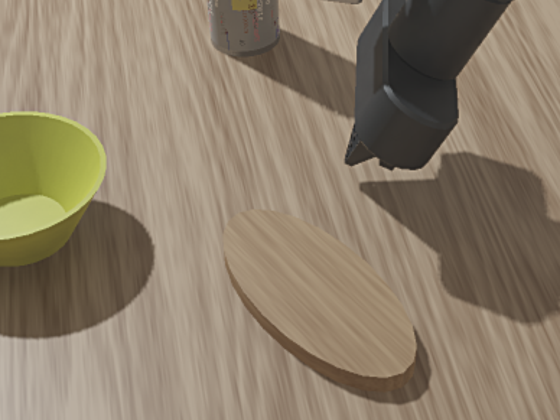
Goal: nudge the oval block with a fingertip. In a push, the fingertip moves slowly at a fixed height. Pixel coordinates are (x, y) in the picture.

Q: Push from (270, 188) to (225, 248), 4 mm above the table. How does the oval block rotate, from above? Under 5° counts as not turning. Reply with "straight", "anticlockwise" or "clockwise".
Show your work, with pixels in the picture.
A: In the picture, it goes mostly down.
The center of mass is at (315, 294).
The push's line passes left of the center of mass.
Pushing down, left of the center of mass, turns it counterclockwise.
Answer: anticlockwise
